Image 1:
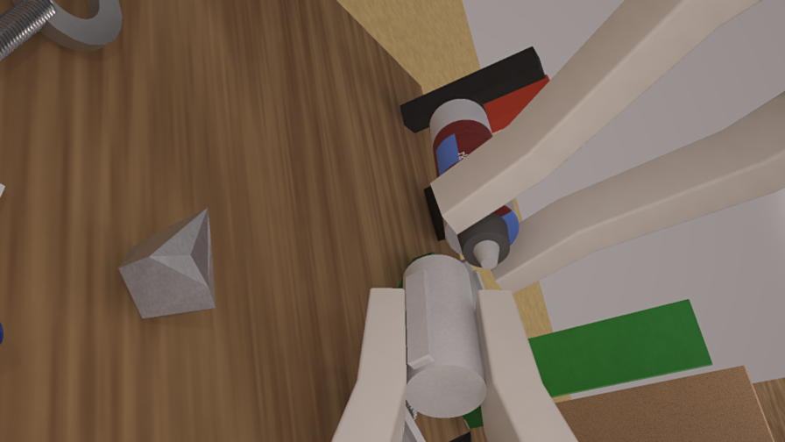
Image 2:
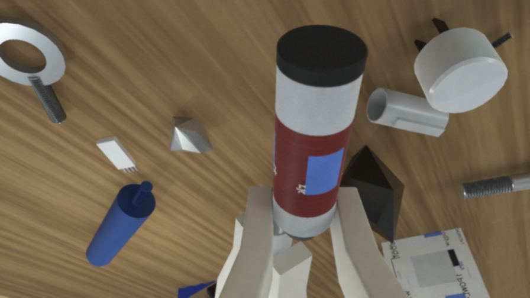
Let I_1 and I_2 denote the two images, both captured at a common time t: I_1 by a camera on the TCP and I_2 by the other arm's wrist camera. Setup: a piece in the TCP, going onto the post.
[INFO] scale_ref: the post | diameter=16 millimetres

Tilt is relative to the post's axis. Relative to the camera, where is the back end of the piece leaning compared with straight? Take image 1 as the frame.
Toward the camera
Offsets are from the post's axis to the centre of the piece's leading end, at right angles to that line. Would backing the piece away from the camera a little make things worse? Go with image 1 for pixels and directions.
No
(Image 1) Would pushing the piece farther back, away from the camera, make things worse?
No
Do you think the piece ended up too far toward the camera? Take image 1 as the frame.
Yes
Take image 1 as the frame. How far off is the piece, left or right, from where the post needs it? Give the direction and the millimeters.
16 mm left
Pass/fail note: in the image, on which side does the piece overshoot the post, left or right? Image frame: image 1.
Left
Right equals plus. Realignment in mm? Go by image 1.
16 mm
